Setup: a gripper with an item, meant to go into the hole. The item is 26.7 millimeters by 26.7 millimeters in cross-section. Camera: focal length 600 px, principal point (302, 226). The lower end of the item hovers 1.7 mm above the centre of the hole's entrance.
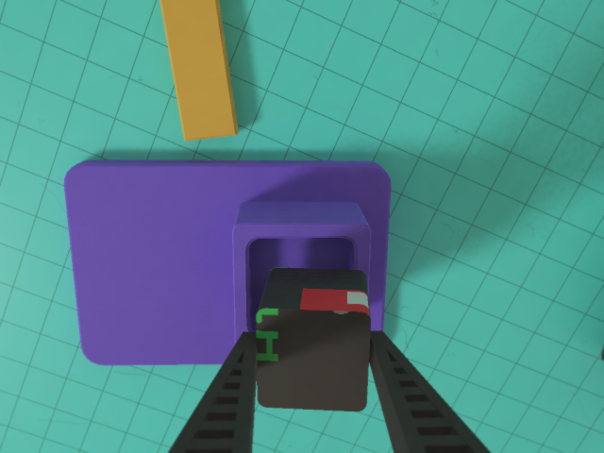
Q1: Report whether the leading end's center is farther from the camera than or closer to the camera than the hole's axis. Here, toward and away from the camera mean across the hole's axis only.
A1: Farther
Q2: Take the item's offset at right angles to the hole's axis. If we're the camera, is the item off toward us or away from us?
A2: away from us
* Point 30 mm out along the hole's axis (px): (306, 339)
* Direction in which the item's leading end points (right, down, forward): [0.06, -0.30, 0.95]
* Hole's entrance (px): (301, 288)
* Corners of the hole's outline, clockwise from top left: (248, 239), (355, 239), (351, 335), (250, 335)
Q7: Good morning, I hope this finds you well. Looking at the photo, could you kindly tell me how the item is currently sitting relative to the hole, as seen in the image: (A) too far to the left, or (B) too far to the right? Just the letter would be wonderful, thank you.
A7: B
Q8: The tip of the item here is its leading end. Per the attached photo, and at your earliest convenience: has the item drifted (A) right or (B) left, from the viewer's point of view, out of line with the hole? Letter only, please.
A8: A
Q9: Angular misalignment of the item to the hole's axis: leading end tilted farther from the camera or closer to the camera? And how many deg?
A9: 0 degrees
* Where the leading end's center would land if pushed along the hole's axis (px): (316, 310)
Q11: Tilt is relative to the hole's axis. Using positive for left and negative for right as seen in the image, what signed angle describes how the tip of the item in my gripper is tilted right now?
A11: -6°
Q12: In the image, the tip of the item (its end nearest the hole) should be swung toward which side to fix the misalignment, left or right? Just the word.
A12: left
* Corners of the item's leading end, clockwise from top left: (268, 267), (366, 270), (362, 357), (269, 354)
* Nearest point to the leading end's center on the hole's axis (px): (301, 290)
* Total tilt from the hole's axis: 6 degrees
